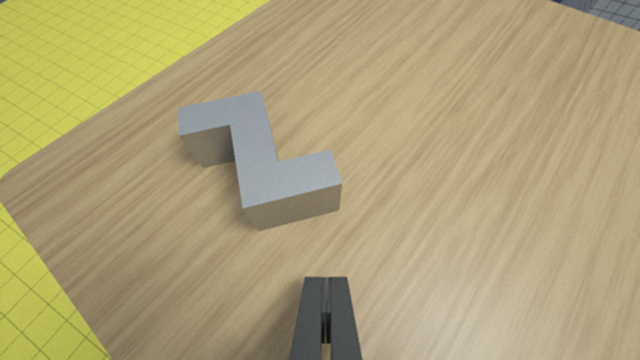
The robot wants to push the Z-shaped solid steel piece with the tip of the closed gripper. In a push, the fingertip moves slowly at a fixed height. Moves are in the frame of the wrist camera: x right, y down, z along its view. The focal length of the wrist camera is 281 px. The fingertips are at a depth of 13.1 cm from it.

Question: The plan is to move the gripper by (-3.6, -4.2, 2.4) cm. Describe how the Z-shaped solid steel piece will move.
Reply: It slides, and turns clockwise by about 15° (seen from above).

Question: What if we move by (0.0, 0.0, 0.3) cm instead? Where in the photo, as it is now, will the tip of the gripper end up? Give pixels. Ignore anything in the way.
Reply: (325, 289)

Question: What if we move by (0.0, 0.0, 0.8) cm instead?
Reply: (325, 285)
